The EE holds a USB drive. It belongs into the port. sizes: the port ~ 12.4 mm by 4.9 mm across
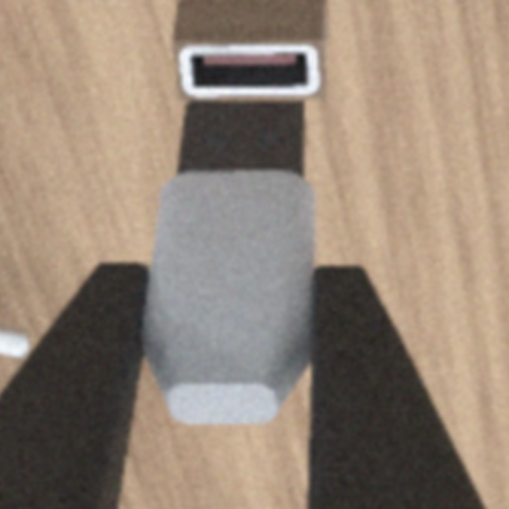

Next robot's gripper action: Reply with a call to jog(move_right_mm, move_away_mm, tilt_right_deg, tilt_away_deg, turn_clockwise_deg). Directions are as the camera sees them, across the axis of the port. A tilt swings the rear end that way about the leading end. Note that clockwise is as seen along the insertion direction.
jog(0.0, 0.1, 0, 0, 0)

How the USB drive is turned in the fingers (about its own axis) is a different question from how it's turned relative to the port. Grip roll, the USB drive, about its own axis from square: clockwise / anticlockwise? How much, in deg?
Anticlockwise, 2°

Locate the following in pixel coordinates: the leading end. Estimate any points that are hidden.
[246, 115]

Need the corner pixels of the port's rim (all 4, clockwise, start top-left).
[188, 53], [307, 51], [309, 87], [192, 88]

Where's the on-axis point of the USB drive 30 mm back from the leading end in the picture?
[226, 353]

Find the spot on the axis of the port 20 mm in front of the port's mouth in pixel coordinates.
[238, 209]

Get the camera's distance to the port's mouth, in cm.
16.4 cm

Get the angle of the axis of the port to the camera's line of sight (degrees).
41°

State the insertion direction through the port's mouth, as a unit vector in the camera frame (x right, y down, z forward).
[0.03, -0.61, 0.79]

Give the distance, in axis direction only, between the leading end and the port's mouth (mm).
7.0 mm

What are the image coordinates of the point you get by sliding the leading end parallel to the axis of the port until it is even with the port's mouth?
[249, 69]
